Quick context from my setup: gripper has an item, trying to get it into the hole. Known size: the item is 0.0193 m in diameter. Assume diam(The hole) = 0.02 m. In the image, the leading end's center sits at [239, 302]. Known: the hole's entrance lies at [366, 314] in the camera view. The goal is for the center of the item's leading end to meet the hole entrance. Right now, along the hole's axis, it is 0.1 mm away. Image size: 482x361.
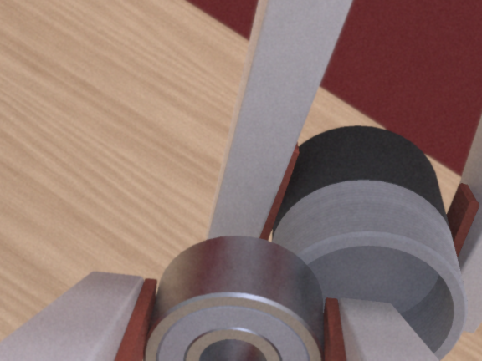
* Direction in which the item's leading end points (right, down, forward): [0.05, -0.43, 0.90]
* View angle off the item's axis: 42°
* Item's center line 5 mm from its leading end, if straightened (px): [236, 334]
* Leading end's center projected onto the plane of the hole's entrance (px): [240, 301]
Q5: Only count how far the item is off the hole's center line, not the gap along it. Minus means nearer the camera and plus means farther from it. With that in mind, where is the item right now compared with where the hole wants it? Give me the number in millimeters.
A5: -1.5 mm
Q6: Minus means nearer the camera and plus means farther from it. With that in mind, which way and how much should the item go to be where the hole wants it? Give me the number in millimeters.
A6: +1.5 mm
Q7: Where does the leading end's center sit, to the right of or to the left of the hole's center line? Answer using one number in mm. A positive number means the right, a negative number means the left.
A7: -14.8
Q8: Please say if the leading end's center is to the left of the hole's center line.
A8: Yes
